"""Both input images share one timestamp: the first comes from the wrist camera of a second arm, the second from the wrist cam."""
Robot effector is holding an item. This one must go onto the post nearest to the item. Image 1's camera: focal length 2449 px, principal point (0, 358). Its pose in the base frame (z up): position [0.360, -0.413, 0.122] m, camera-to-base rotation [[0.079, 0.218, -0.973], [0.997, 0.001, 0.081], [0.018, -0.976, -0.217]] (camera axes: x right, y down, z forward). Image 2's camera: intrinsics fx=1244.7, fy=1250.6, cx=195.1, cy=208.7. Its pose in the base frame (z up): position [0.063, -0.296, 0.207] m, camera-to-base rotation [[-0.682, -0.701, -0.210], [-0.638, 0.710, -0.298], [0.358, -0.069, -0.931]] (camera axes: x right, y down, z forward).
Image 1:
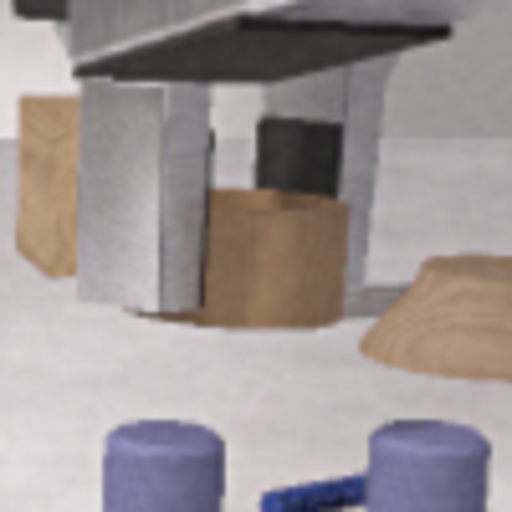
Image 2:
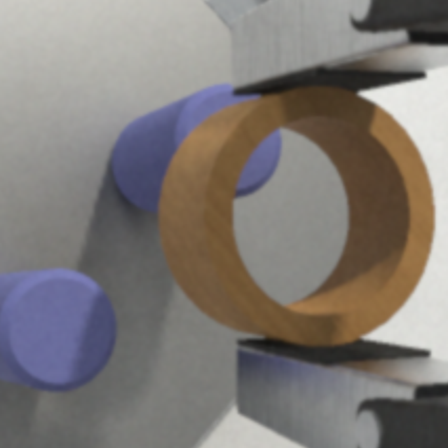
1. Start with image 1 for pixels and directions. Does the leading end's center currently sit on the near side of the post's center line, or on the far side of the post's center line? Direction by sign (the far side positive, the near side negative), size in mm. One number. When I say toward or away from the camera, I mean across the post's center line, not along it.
+9.0

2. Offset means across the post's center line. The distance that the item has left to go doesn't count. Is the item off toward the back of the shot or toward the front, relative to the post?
Toward the back

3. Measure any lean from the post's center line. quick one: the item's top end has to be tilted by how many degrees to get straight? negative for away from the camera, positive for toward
+2.8°

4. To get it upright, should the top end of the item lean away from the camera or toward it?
toward

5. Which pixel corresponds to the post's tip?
(165, 432)

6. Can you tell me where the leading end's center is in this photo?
(230, 312)

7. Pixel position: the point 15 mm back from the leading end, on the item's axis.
(237, 208)

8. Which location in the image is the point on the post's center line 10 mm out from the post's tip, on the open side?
(167, 363)

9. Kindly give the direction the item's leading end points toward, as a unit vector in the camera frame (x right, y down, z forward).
[-0.05, 0.98, 0.17]

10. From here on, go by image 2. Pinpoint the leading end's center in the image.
(268, 216)

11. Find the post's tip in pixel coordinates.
(232, 140)

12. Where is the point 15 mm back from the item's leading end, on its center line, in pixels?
(319, 216)

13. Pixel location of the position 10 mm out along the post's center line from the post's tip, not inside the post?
(260, 131)

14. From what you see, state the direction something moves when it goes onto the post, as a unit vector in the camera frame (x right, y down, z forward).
[-0.36, 0.07, 0.93]

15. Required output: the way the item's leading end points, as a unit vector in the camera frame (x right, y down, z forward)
[-0.36, 0.01, 0.93]

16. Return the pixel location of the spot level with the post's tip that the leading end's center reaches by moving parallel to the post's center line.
(224, 223)

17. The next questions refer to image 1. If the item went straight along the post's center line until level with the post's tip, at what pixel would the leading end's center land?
(226, 419)

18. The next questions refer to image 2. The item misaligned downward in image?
Yes

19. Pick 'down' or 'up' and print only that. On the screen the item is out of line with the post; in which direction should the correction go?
up
